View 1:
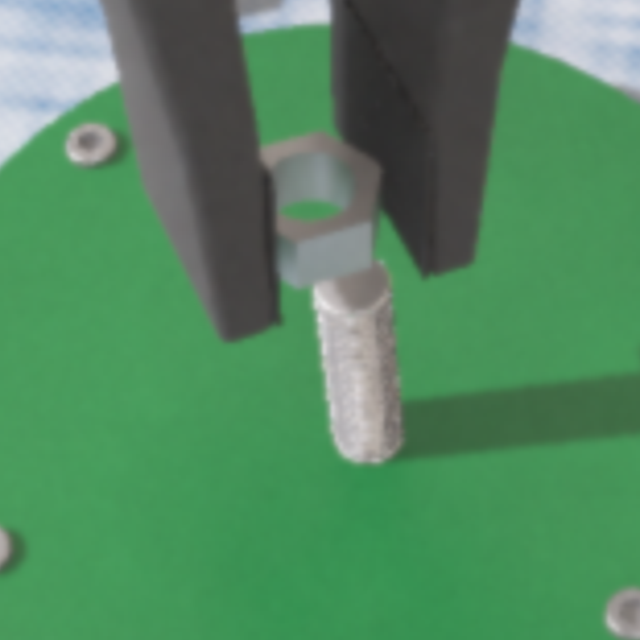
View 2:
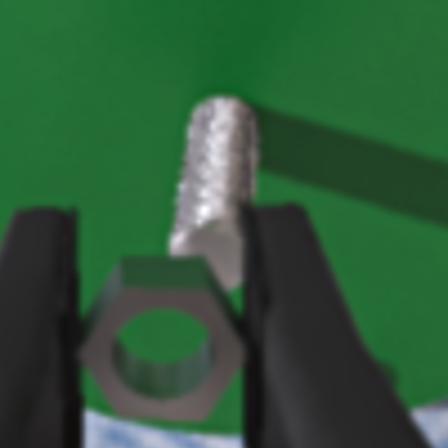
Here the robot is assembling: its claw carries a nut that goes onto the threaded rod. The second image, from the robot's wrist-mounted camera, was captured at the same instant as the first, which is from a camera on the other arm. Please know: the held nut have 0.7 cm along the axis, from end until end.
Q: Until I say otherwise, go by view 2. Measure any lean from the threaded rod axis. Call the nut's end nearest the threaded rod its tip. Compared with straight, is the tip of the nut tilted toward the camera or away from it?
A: The tip is tilted 6° away from the camera.
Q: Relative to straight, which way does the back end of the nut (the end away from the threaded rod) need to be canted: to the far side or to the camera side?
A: Far side
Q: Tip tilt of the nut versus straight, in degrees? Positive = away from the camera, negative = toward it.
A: +6°
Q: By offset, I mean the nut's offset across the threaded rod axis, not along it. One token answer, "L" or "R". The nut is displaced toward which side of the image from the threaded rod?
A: L
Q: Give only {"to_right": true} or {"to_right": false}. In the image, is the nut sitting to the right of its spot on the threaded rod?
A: {"to_right": false}
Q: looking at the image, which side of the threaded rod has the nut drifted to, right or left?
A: left
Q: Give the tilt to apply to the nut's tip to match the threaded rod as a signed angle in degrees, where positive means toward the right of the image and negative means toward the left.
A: +5°
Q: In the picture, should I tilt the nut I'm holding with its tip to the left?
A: No
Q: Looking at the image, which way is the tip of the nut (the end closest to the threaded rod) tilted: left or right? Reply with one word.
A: left
